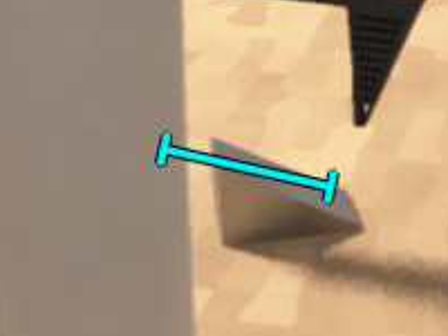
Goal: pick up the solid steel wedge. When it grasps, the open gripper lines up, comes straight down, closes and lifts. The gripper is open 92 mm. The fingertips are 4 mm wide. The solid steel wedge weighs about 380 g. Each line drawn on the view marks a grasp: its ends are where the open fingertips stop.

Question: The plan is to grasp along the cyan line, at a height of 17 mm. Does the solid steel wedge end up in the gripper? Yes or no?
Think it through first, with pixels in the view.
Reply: Open fingertips: (163, 149) and (330, 186)
Way in: clear.
The fingers overlap it by 8 mm from their tips.
They meet a corner or a slope.
That's too steep for friction to hold.
Answer: No
